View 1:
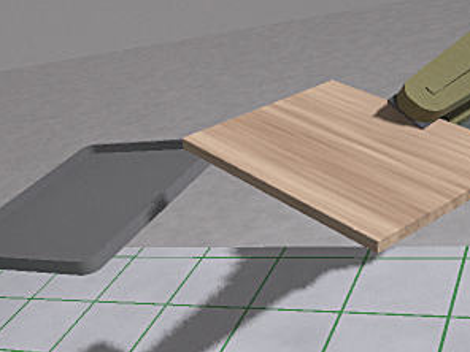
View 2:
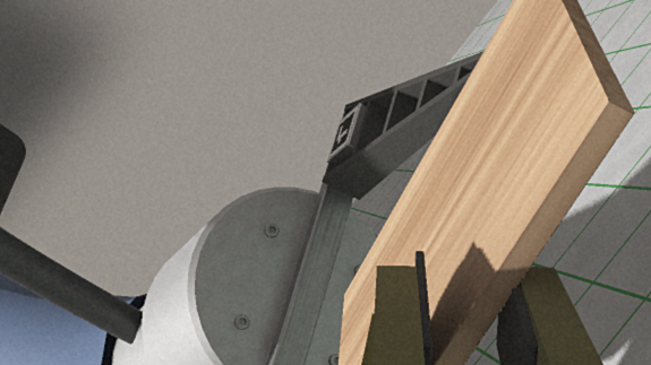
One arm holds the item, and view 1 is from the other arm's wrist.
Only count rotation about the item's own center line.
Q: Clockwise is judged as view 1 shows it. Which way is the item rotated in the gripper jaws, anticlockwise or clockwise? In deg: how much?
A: Anticlockwise, 26°

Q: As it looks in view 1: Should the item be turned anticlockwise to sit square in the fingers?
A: No

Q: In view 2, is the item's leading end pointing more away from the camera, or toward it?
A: Away

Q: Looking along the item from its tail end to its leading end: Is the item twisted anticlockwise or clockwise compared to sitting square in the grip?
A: Clockwise
